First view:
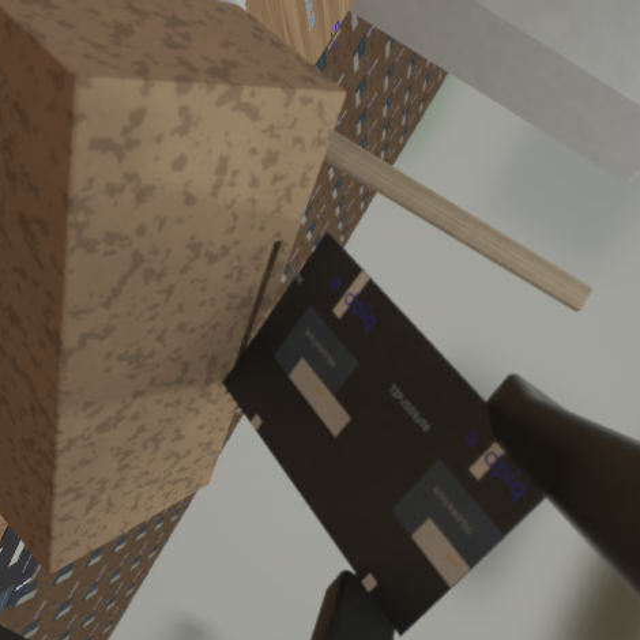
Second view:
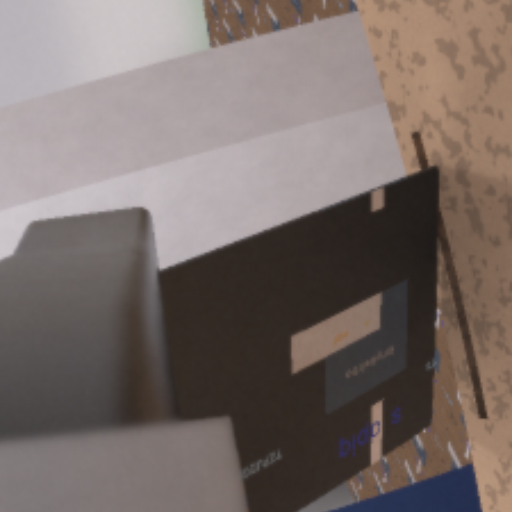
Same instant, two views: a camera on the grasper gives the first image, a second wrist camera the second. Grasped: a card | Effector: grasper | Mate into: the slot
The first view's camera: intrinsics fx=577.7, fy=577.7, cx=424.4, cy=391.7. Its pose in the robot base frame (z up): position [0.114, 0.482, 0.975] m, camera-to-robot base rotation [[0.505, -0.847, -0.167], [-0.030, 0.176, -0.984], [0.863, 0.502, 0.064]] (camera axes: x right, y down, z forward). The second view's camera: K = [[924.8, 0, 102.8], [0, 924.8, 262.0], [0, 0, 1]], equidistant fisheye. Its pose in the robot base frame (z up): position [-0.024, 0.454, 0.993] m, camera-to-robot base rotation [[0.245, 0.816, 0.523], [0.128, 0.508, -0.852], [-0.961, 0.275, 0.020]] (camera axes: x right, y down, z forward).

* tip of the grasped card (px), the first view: (272, 311)
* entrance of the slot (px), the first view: (250, 325)
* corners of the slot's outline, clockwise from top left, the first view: (274, 241), (282, 240), (231, 391), (224, 394)
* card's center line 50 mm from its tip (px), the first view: (379, 445)
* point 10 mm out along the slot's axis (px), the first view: (275, 348)
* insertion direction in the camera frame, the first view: [-0.72, -0.66, 0.21]
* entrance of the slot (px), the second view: (453, 278)
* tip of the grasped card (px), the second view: (435, 302)
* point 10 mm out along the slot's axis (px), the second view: (413, 294)
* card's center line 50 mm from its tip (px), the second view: (244, 404)
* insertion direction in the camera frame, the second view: [0.90, -0.28, 0.32]
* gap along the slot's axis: 1 mm
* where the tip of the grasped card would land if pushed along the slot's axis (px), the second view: (440, 300)
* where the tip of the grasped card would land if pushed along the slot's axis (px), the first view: (269, 308)

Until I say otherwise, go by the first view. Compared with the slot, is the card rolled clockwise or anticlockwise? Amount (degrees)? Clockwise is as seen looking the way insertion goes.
clockwise, 20°

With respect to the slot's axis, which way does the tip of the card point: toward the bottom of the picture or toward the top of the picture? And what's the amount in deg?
up, 6°

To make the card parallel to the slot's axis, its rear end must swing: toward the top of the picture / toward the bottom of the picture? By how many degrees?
up, 6°

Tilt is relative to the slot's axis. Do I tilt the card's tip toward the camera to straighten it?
Yes.

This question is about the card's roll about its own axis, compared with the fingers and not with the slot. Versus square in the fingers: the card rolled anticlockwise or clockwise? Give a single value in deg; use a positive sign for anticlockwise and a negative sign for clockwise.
0

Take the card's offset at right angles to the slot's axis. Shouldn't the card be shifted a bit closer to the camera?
Yes

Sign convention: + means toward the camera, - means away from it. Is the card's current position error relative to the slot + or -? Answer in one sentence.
The error is -.
